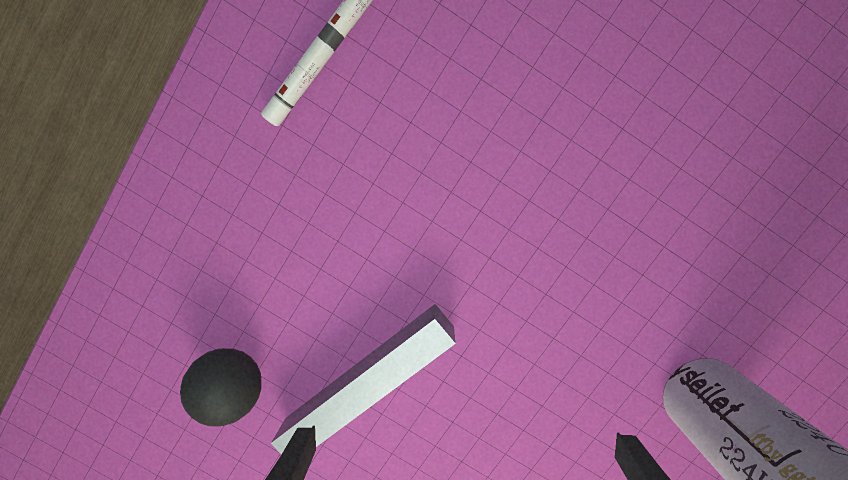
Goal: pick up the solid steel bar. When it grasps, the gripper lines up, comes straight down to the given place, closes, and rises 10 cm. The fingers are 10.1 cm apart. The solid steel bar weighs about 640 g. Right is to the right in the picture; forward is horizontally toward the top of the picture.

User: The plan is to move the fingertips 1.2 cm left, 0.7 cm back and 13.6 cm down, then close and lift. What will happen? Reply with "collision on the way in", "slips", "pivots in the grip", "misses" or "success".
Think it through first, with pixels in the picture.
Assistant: Open fingertips: (354, 316) and (513, 319)
Their height above the table: 2.0 cm
Way in: clear.
The fingers overlap it by 0.9 cm from their tips.
They meet a corner or a slope.
That's too steep for friction to hold.
Answer: slips

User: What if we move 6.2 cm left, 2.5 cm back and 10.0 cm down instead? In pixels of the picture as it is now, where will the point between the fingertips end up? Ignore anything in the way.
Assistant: (343, 370)

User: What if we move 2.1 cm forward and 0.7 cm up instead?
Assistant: (466, 394)
